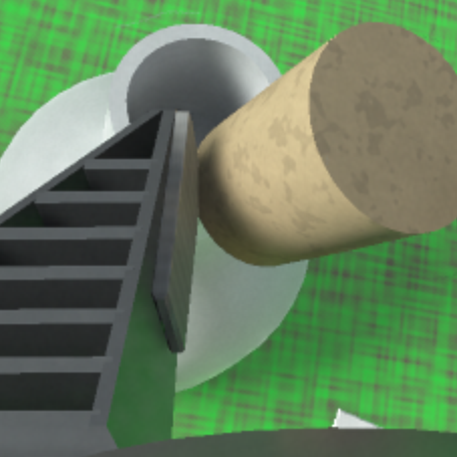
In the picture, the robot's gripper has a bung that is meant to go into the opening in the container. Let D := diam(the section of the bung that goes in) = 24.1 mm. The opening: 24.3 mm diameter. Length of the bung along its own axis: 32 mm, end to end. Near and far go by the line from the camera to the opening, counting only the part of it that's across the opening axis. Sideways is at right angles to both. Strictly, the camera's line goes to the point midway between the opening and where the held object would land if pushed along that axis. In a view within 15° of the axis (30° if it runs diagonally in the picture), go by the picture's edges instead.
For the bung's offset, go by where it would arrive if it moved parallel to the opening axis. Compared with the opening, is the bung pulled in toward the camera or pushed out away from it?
Pulled in
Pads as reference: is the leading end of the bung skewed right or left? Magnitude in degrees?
34.2° left
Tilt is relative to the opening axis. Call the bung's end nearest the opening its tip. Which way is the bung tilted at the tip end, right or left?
Left
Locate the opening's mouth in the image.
(202, 105)
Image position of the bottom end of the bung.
(261, 190)
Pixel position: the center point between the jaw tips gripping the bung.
(327, 144)
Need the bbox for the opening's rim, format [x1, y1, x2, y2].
[126, 38, 275, 176]
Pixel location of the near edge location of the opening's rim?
(168, 167)
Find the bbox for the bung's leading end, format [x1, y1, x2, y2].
[191, 116, 324, 266]
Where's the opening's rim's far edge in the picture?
(234, 48)
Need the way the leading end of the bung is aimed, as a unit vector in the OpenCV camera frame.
[-0.57, 0.28, 0.77]
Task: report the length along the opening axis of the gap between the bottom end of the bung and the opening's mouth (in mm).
14
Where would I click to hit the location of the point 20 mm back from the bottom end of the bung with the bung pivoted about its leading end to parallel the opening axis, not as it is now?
(295, 142)
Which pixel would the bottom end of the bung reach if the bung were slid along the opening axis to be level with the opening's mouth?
(242, 215)
